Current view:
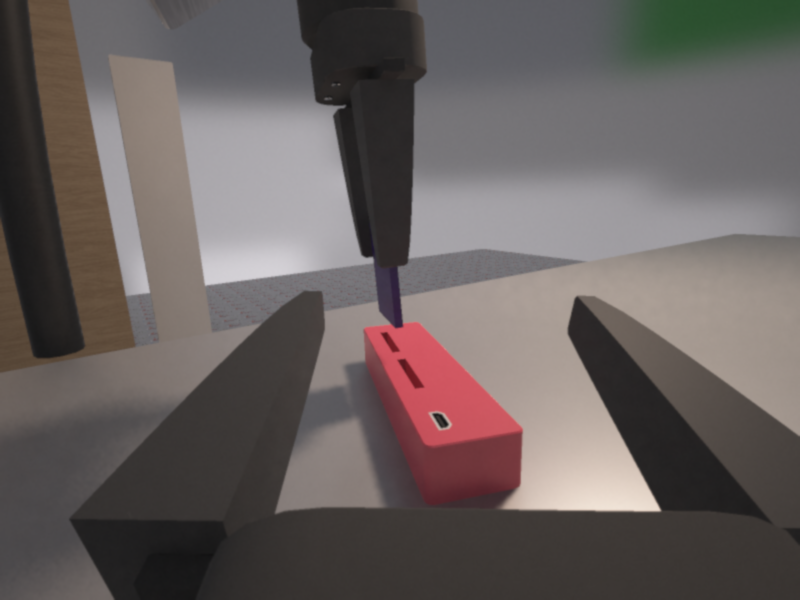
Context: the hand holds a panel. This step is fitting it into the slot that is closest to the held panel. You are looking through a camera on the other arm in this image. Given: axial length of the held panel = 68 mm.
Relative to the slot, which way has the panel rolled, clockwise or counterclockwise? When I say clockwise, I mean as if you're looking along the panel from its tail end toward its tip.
Counterclockwise
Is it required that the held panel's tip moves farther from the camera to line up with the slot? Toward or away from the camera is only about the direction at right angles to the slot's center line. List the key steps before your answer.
Tip at (390, 318), slot at (389, 341)
Gap along the axis ≈ 21.5 mm
Pushed straight in, it lands at (391, 348)
Its miss has a component of 7.5 px closer to the camera
Scale that way ≈ 0.48 px/mm
Offset = 7.5 / 0.48 = 15.6 mm
Final answer: Yes
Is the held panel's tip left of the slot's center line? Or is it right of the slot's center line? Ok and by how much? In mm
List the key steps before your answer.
Tip at (390, 318), slot at (389, 341)
Gap along the axis ≈ 21.5 mm
Pushed straight in, it lands at (391, 348)
Its miss has a component of 1.6 px right
Scale that way ≈ 1.42 px/mm
Offset = 1.6 / 1.42 = 1.1 mm
Final answer: 1.1 mm right
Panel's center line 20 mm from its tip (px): (387, 290)
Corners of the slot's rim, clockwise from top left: (380, 332), (387, 331), (400, 351), (392, 352)
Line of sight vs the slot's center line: 71 deg
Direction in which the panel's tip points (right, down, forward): [0.09, 0.96, 0.26]
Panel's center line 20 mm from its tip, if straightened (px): (389, 290)
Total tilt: 3 deg
